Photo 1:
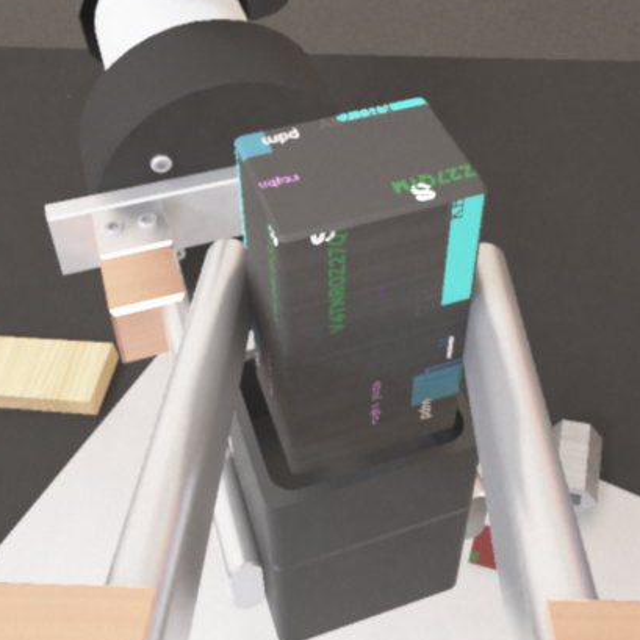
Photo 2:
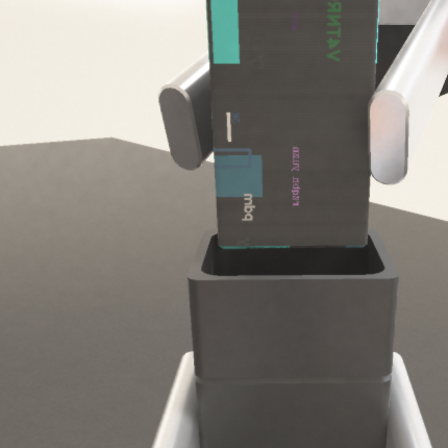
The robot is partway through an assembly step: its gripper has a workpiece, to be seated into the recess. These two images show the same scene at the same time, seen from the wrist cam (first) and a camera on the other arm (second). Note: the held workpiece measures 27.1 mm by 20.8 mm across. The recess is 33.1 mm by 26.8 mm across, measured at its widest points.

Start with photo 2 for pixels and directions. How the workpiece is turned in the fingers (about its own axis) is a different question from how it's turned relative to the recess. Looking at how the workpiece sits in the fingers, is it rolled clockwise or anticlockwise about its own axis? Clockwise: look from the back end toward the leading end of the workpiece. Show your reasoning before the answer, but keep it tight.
Across its leading end, its midline runs from (225, 232) to (357, 231)
Square in the fingers, that would run from (231, 226) to (356, 238)
So it's rolled about 21° anticlockwise
So: Anticlockwise
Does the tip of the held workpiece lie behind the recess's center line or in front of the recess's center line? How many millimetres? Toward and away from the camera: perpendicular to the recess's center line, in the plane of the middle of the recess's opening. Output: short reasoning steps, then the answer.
Photo 2: leading end at (291, 232), recess at (291, 251)
Photo 1: leading end at (353, 400), recess at (347, 398)
Let g be the gap along the axis, d the offset away from photo 2's camera, and s the offset to the right in photo 2
s ≈ 0.0 mm
In photo 2 it looks 3.7 mm out along the axis: 0.95 g + 0.31 d = 3.7
In photo 1 it looks -0.3 mm out along the axis: 0.58 g - 0.77 d - 0.27 s = -0.3
Solving: g = 3.0 mm, d = 2.7 mm
So: 2.7 mm behind
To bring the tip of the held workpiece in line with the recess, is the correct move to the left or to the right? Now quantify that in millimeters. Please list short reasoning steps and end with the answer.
Leading end at (291, 232), recess at (291, 251)
Gap along the axis ≈ 3.0 mm
Pushed straight in, it lands at (291, 246)
Its miss has a component of 0.1 px to the left
Scale that way ≈ 5.11 px/mm
Offset = 0.1 / 5.11 = 0.0 mm
So: 0.0 mm
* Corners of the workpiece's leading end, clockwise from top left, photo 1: (260, 375), (403, 335), (450, 426), (295, 473)
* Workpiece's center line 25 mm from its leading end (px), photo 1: (355, 296)
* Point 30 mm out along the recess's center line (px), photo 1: (349, 274)
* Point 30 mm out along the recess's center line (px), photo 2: (291, 86)
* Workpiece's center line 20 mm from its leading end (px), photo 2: (291, 126)
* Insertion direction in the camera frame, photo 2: [0.00, 0.91, 0.41]
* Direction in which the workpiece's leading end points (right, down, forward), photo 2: [0.00, 0.91, 0.41]
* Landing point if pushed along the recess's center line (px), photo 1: (353, 410)
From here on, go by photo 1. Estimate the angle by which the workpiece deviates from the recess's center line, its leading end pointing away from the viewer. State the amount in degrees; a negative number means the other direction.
0
